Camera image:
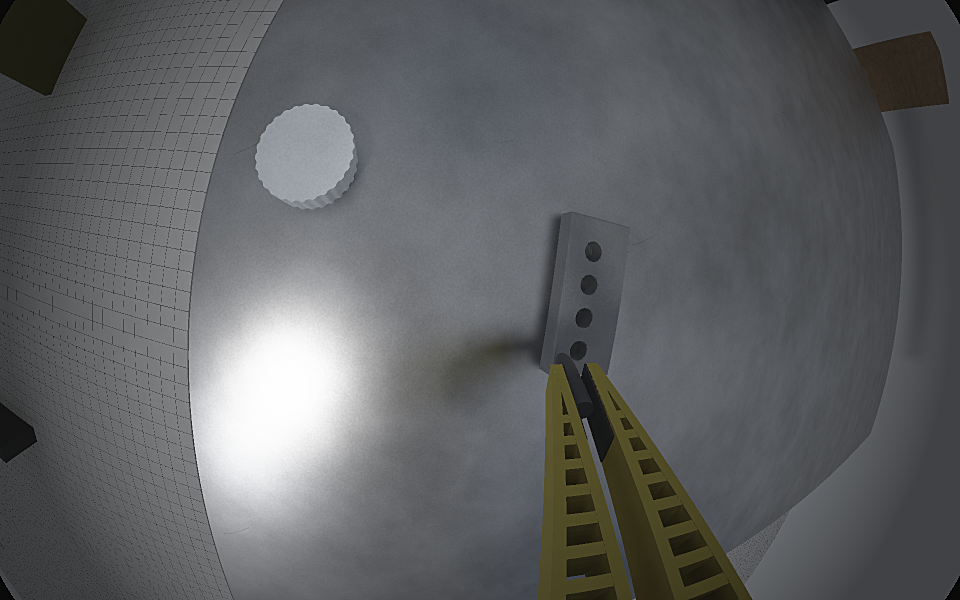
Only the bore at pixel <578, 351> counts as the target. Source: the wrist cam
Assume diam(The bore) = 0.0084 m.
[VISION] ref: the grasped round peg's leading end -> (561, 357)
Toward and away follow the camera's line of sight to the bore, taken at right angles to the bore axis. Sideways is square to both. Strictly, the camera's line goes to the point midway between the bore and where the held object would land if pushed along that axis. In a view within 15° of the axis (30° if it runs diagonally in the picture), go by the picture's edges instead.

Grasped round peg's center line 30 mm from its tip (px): (581, 406)
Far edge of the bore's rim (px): (585, 354)
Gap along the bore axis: 2.1 mm
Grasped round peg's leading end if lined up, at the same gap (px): (581, 352)
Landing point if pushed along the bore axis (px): (559, 356)

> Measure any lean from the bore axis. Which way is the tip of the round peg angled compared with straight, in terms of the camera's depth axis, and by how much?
Away from the camera, 4.8°

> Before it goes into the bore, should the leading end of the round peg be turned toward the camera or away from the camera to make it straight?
toward

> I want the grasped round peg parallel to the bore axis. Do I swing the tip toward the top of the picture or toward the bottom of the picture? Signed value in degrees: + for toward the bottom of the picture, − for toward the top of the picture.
21.5

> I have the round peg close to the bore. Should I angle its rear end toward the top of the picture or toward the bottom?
Top

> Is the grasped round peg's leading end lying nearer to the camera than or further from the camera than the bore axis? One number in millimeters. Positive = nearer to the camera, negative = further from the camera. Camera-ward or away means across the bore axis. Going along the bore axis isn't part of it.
7.7

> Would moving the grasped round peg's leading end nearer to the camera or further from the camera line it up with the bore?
Further
